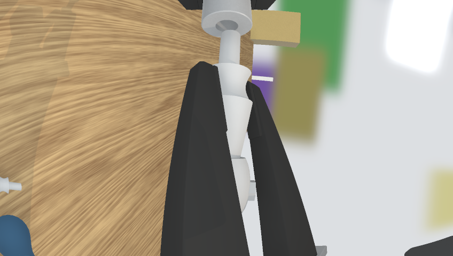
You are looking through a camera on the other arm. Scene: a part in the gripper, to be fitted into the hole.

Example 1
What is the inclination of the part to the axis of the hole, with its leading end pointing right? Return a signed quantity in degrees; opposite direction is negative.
3

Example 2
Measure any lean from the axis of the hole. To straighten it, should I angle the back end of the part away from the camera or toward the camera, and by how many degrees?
Away from the camera, 3 degrees

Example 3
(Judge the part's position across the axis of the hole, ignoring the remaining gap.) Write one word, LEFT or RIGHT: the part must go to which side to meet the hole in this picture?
LEFT

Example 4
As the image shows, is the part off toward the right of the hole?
Yes
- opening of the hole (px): (226, 26)
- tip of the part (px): (230, 34)
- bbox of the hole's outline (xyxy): [215, 19, 238, 31]
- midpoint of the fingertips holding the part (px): (229, 76)
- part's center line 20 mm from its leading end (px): (228, 74)
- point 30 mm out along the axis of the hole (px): (226, 89)
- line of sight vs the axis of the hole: 56°
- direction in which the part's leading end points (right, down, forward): [0.06, -0.99, 0.09]
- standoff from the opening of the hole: 3.1 mm
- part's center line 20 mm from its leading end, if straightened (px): (231, 75)
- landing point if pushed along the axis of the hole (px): (230, 29)
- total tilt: 5°
